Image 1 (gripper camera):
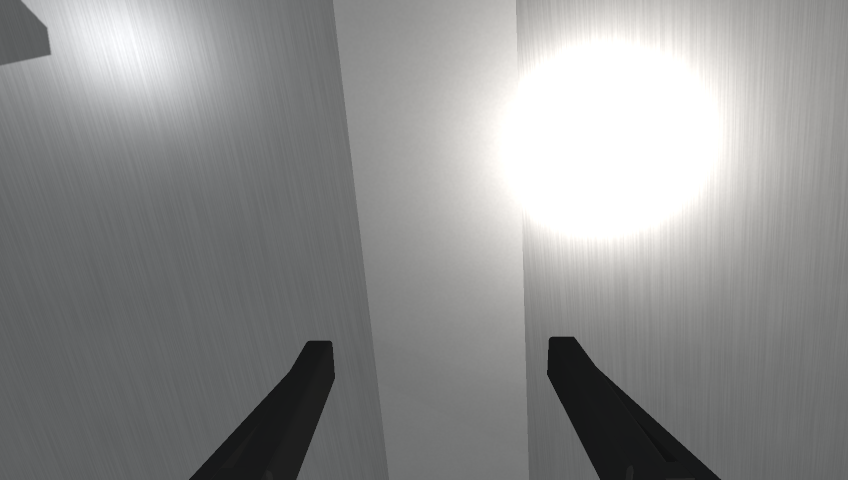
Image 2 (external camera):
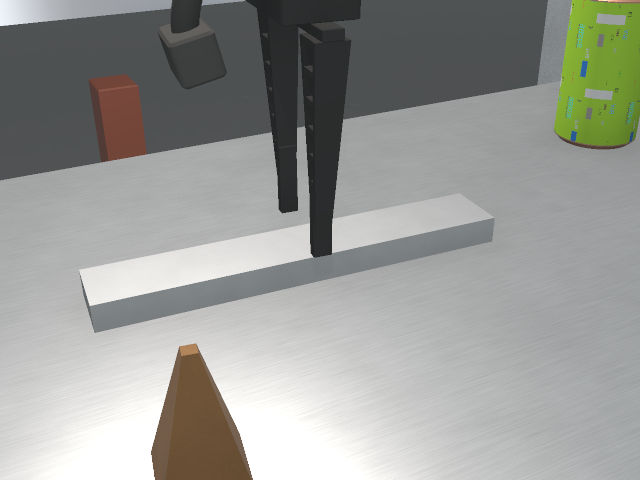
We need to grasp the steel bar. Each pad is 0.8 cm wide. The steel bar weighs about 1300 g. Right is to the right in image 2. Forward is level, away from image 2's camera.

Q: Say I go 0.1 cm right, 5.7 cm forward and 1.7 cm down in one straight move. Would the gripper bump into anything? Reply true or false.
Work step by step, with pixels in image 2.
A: Path of the gripper's tip: (303, 230) to (307, 214)
Height above the table: 2.5 cm to 0.8 cm
After 3.0 cm, a finger hits the steel bar at (328, 239).
Answer: true
